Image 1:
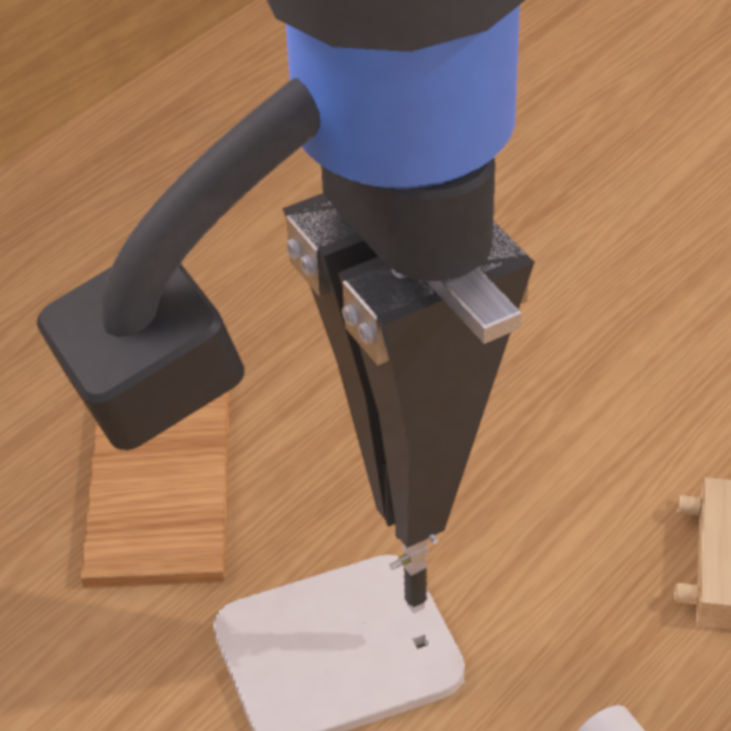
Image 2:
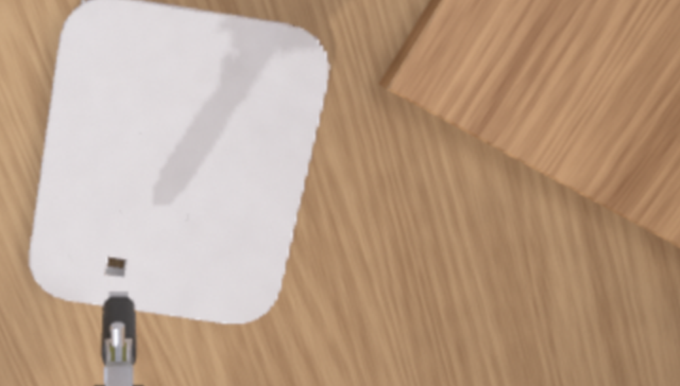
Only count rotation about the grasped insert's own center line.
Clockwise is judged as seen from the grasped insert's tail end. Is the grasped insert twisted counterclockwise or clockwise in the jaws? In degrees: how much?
Counterclockwise, 2°
